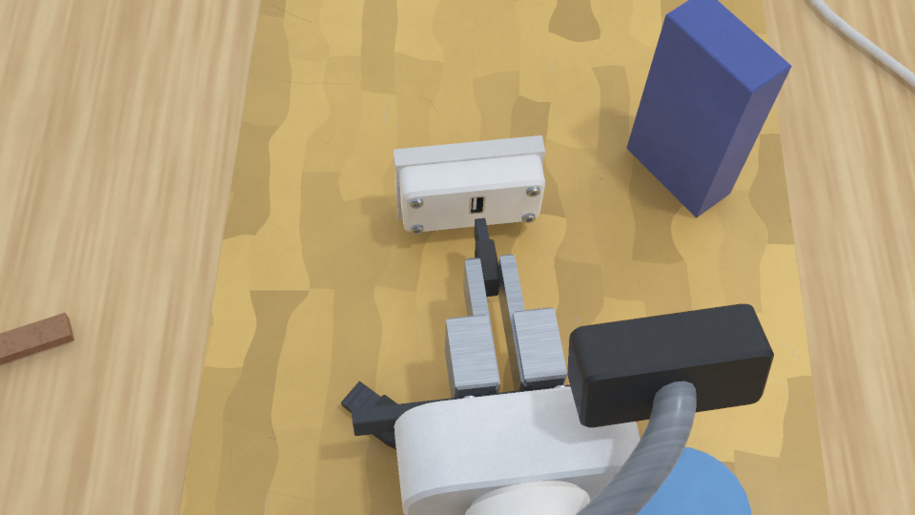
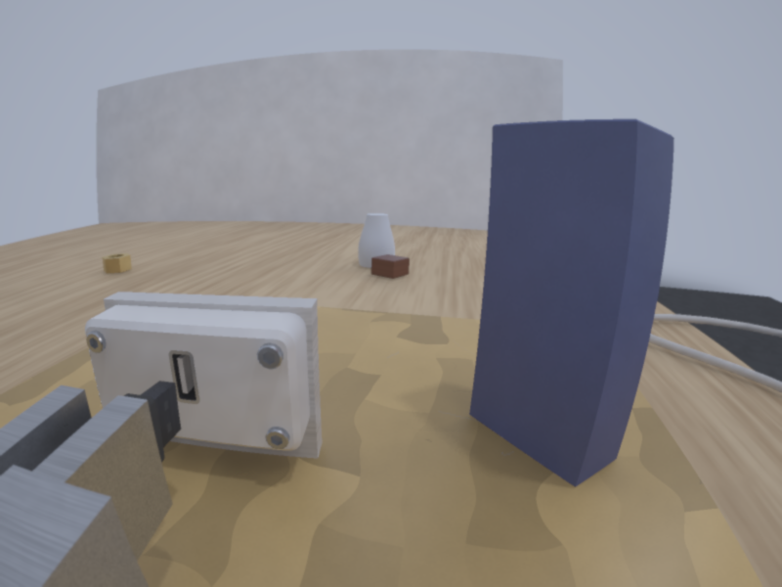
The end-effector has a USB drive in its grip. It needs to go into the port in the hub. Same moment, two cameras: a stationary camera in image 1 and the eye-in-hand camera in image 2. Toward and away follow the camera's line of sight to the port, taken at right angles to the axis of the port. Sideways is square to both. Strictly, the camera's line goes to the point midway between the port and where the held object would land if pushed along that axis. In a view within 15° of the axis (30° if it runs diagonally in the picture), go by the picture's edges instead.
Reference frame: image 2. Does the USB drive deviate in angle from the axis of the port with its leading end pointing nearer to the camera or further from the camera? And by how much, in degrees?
Further, 5°
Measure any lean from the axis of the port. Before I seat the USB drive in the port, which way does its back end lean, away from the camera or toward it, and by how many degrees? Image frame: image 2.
Toward the camera, by 5 degrees.
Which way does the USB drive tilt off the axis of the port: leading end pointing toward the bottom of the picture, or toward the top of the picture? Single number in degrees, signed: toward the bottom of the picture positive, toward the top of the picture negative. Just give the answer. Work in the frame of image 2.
4
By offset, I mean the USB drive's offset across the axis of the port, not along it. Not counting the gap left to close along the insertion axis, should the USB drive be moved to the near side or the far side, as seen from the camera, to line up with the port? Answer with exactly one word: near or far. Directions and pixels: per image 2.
near
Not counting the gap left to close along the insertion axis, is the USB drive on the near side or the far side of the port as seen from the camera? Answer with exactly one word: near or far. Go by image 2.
far
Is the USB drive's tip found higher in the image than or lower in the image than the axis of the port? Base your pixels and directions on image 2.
Lower
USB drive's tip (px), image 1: (479, 226)
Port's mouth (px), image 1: (477, 205)
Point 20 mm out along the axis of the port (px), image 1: (483, 246)
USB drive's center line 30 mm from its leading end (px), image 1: (490, 285)
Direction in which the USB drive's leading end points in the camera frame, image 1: [-0.14, -0.82, 0.55]
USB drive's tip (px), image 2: (170, 405)
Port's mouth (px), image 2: (184, 377)
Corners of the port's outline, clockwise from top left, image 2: (171, 353), (189, 355), (196, 401), (179, 399)
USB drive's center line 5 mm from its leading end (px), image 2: (160, 413)
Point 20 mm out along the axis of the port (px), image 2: (145, 418)
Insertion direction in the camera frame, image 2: [0.02, -0.27, 0.96]
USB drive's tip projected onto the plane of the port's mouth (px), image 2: (185, 388)
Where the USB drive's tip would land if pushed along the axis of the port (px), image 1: (476, 208)
